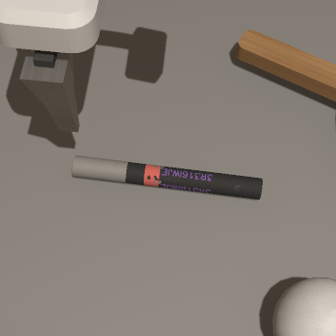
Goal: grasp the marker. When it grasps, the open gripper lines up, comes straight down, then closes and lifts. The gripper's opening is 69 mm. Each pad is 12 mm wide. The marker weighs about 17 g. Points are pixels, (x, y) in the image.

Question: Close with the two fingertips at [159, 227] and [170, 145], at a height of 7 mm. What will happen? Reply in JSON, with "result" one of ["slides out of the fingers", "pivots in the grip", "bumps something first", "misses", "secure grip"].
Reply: {"result": "secure grip"}
